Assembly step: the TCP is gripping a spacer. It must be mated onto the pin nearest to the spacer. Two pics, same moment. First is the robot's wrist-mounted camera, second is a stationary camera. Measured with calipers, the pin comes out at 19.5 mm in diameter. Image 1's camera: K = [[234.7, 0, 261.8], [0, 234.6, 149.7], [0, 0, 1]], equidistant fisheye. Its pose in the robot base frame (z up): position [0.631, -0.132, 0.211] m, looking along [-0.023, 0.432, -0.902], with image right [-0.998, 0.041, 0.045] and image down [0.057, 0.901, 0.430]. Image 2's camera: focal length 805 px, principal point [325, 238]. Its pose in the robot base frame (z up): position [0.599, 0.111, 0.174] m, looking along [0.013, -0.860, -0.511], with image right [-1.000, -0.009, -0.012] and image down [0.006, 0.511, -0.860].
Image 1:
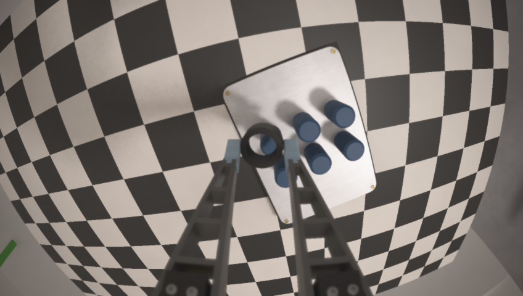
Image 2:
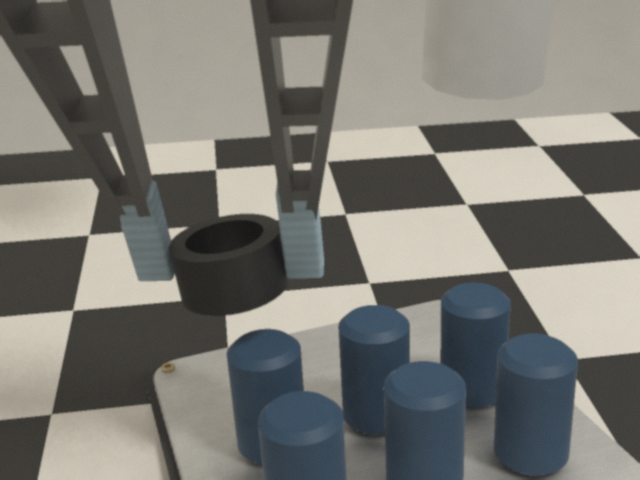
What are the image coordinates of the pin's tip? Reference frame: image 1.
[272, 146]

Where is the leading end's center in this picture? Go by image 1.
[263, 141]

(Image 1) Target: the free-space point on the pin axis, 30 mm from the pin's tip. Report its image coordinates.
[274, 160]

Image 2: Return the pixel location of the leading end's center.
[235, 288]

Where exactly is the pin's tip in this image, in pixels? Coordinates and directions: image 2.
[263, 344]

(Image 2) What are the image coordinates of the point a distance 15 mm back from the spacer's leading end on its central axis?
[224, 237]

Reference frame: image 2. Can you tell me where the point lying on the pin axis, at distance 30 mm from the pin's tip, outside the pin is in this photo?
[253, 239]

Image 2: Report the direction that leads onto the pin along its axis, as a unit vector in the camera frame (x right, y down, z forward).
[0.05, 0.91, 0.41]

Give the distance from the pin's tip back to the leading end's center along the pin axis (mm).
12.6 mm

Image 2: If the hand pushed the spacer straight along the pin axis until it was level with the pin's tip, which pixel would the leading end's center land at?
[240, 329]

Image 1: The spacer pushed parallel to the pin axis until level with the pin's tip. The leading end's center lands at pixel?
[263, 137]

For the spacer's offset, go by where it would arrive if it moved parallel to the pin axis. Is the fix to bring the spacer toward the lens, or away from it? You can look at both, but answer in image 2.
Toward the lens, 8.5 mm.

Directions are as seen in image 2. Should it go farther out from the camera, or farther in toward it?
Farther in toward the camera, 8.5 mm.

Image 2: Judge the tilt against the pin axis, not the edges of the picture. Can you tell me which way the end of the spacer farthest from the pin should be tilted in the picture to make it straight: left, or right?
Right

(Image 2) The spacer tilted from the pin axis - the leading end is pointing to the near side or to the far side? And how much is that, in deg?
Near side, 1°
